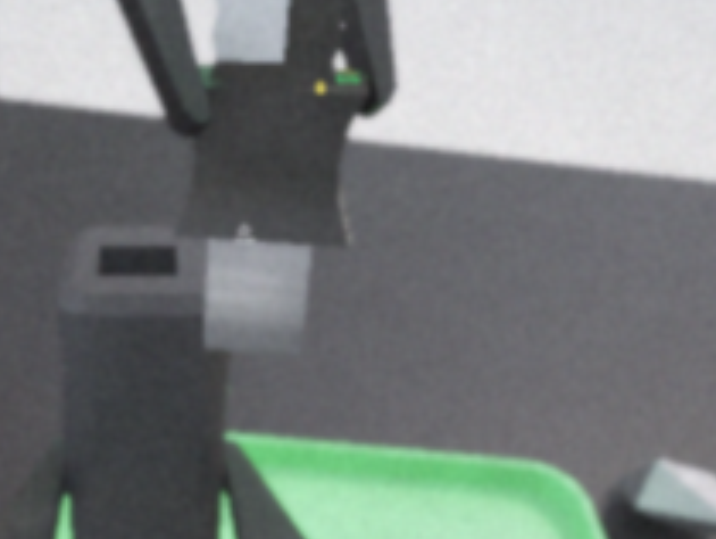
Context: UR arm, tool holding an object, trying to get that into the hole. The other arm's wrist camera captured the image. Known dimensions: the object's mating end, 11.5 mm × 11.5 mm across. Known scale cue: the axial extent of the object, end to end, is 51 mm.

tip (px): [254, 333]
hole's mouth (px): [137, 260]
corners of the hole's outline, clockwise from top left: [98, 246], [177, 246], [179, 276], [95, 276]
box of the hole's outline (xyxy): [95, 246, 179, 276]
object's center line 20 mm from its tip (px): [266, 176]

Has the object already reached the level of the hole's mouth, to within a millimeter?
yes
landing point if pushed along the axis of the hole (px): [254, 334]
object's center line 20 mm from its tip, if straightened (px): [264, 176]

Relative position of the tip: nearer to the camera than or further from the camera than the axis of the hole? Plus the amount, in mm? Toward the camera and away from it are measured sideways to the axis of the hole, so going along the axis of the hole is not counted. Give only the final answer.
nearer, 24 mm

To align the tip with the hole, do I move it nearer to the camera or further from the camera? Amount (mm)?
further, 24 mm

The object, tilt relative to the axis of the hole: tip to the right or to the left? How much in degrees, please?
left, 1 degree

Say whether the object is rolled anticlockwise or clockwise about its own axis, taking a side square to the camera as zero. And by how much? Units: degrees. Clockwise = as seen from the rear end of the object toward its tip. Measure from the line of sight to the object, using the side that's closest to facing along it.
clockwise, 2 degrees

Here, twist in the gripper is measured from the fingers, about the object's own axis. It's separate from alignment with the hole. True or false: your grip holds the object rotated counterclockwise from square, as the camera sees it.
False

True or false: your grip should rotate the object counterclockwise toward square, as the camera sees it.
True

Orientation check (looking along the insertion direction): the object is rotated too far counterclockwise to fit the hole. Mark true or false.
False

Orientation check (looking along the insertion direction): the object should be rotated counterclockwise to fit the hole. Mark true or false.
True
